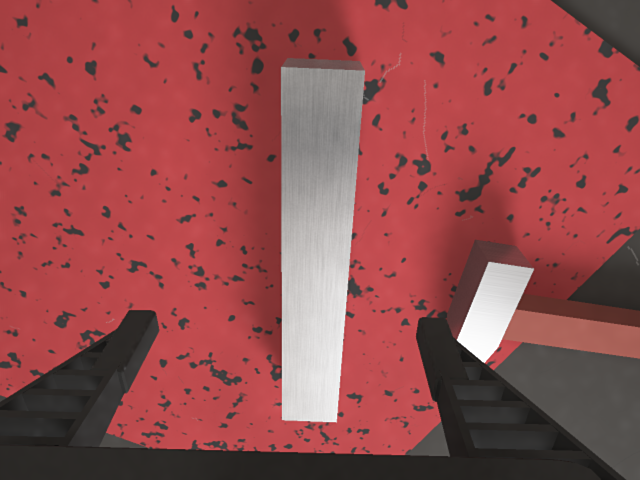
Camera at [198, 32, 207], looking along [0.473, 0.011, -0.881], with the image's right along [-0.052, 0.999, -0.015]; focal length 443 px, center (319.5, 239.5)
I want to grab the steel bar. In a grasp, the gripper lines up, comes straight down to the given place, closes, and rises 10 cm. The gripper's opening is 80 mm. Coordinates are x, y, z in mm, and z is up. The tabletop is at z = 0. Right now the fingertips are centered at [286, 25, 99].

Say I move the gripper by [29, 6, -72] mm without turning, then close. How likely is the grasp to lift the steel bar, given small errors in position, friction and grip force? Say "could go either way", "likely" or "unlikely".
could go either way

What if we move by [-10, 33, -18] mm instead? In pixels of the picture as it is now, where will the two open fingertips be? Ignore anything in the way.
[270, 268] and [508, 274]

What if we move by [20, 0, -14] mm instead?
[178, 340] and [401, 346]

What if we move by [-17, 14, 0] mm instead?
[200, 277] and [474, 284]

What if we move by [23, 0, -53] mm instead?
[205, 286] and [387, 290]

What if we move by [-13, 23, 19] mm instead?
[218, 330] and [527, 337]

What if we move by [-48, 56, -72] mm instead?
[342, 120] and [542, 125]

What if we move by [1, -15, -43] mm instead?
[158, 252] and [359, 257]

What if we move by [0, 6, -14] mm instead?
[190, 295] and [426, 300]
